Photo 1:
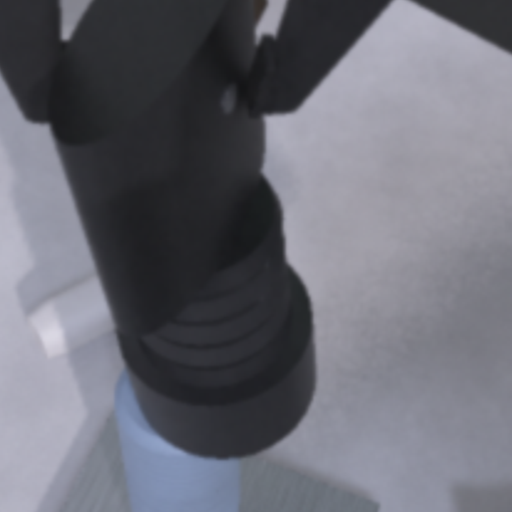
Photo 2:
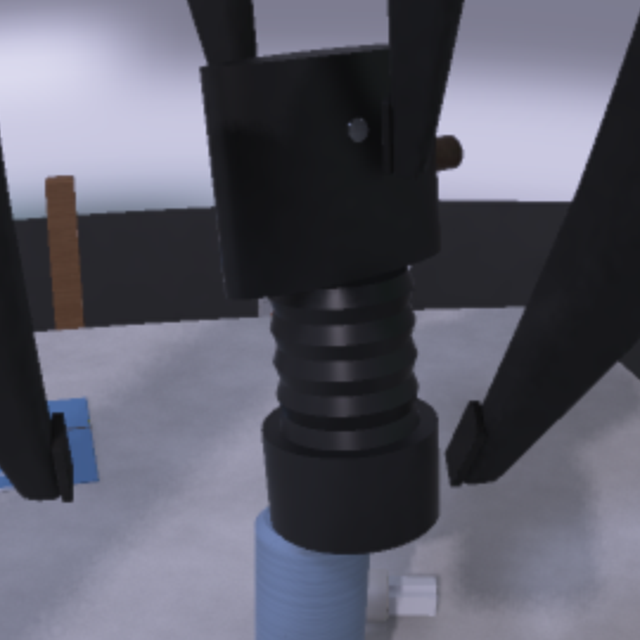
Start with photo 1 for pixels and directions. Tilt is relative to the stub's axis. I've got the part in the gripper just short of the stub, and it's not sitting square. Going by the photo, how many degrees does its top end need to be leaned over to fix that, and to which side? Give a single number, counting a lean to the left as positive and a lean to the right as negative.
-5°
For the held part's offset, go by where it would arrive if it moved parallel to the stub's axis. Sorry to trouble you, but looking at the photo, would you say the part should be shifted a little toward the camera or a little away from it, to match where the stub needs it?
toward
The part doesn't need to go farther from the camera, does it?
No, it doesn't.
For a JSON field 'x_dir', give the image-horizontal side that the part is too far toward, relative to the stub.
right
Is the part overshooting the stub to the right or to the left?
right
